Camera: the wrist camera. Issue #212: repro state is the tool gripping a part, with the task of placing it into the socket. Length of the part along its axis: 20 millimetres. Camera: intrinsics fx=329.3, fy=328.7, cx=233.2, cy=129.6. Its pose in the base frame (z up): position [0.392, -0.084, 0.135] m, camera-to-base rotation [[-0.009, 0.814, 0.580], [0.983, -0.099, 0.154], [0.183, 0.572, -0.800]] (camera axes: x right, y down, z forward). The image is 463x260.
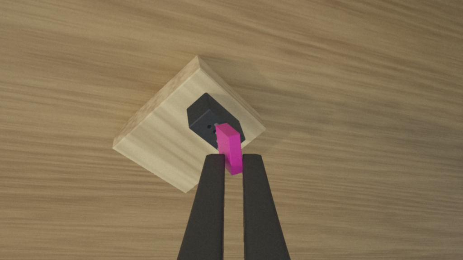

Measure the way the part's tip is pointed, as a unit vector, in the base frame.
[0.26, -0.20, -0.95]
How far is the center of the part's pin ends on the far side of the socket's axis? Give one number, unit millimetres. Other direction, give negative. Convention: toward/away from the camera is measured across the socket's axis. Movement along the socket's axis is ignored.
-0.8
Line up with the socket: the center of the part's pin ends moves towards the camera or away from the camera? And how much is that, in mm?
0.8 mm away
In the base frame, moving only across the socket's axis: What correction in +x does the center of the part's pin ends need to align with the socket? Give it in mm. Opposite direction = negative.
0.7
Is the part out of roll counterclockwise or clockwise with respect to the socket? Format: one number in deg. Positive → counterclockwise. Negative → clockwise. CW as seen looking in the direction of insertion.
-40
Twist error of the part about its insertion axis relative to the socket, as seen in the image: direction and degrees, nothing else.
clockwise 40°
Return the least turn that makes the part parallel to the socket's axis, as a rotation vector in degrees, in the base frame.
[12, 15, 0]
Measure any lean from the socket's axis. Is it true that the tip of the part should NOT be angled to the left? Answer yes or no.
yes
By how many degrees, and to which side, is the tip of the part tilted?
14° to the left
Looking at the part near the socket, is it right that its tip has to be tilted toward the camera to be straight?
Yes
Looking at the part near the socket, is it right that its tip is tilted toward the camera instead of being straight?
No
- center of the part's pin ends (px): (217, 136)
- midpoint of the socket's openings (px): (218, 134)
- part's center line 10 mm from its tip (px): (226, 145)
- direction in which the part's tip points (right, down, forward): [-0.37, -0.31, 0.88]
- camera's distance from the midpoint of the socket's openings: 13.5 cm
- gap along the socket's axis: 2.7 mm
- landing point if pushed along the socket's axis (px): (216, 132)
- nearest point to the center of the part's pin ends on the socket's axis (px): (219, 138)
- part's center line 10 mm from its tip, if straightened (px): (221, 152)
